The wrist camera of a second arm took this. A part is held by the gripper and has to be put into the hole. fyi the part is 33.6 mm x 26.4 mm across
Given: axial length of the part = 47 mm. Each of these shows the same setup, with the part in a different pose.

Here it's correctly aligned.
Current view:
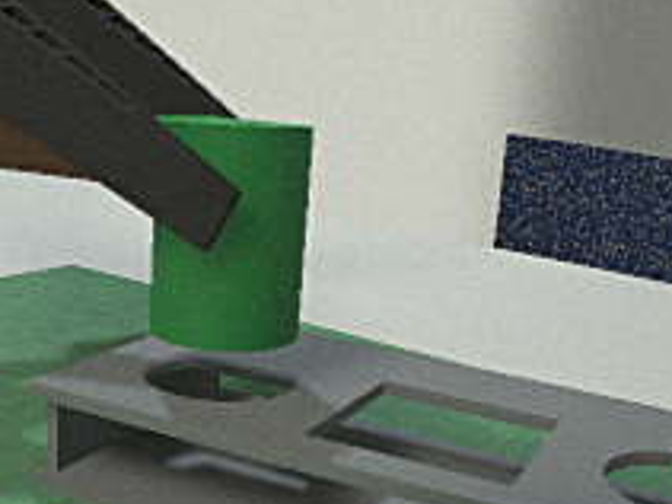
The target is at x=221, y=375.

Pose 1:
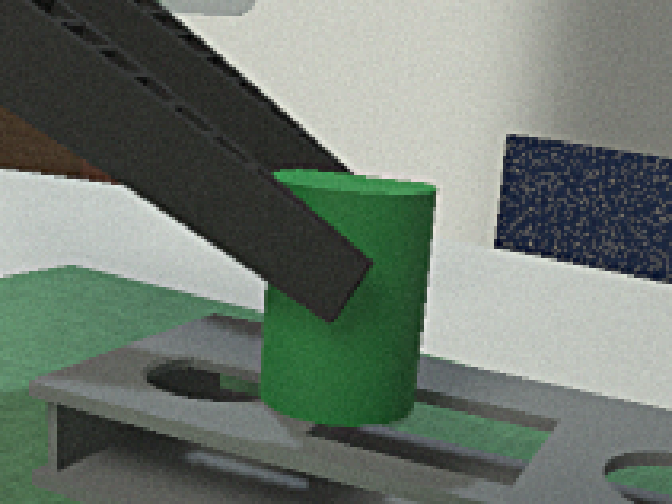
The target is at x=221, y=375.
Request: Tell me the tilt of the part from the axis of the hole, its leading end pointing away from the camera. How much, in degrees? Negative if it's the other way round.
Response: 1.1
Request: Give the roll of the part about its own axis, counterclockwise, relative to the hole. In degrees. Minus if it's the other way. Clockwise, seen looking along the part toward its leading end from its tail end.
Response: 13.9
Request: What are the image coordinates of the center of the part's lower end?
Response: x=337, y=397

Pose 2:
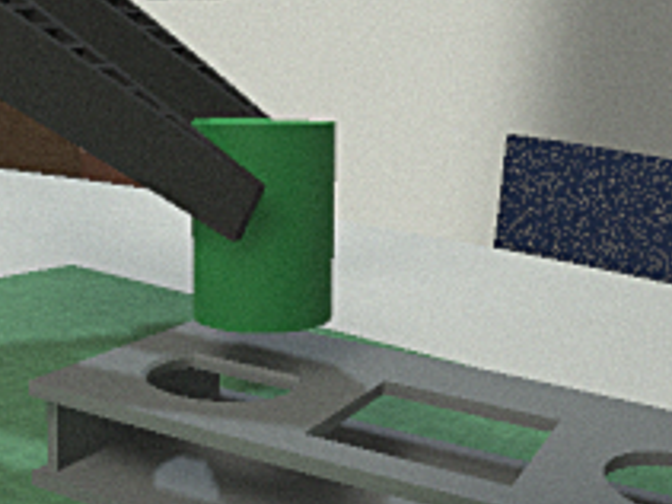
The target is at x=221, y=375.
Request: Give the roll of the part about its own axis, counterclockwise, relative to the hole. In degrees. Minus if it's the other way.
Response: -5.6
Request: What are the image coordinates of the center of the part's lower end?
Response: x=262, y=315

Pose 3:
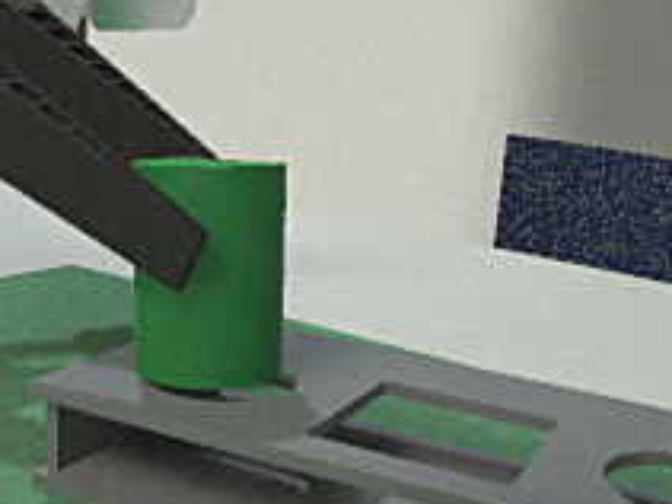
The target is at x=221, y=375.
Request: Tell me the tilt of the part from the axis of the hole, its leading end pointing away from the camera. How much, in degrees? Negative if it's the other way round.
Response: -2.1
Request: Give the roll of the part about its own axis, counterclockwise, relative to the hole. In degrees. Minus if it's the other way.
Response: -3.7
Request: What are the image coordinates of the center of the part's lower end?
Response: x=208, y=367
